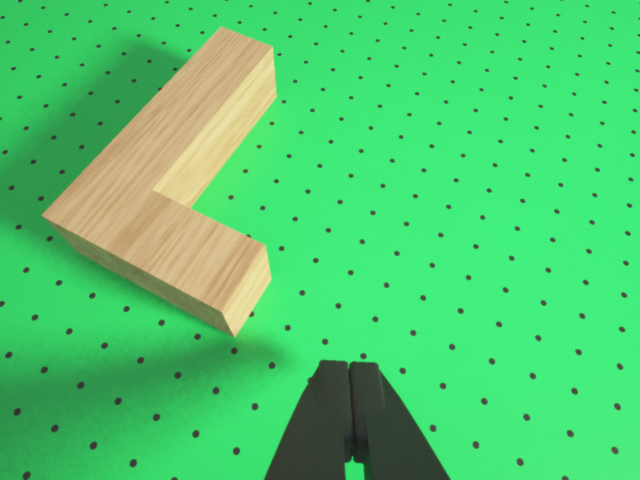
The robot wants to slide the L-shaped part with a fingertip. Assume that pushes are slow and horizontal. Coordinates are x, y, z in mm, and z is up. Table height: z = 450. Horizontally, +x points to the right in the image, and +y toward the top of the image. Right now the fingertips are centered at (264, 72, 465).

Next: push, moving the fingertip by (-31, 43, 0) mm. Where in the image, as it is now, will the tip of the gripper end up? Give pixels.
(245, 233)

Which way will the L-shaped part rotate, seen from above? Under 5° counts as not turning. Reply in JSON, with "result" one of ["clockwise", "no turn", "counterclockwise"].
{"result": "no turn"}

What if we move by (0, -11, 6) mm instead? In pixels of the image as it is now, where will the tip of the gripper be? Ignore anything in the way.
(351, 413)

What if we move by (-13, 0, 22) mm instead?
(300, 352)

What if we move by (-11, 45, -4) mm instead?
(310, 234)
